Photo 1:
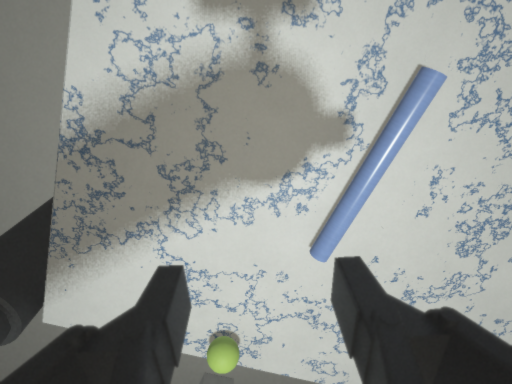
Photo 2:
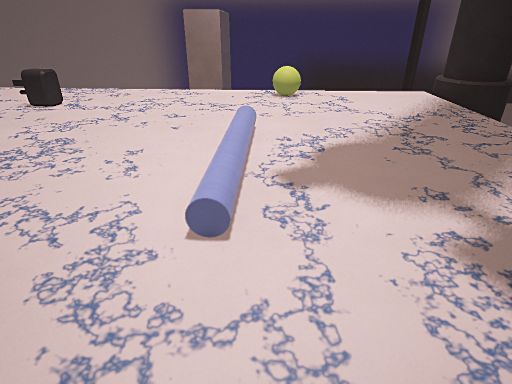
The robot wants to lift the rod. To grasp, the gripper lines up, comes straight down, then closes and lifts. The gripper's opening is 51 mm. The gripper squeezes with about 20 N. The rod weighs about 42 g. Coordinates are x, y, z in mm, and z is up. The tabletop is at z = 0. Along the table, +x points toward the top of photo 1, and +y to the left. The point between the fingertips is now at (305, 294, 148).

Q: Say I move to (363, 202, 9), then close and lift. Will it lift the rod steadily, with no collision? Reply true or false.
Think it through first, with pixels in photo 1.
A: Open fingertips: (348, 77) and (420, 73)
Their height above the table: 9 mm
Way in: a finger hits the rod at (431, 89).
Answer: false

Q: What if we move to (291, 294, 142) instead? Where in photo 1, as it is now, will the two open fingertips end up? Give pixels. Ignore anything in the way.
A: (194, 303) and (324, 297)

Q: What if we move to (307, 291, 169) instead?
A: (183, 334) and (362, 325)

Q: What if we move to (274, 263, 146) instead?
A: (273, 338) and (398, 331)

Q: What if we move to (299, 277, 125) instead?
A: (238, 258) and (355, 252)
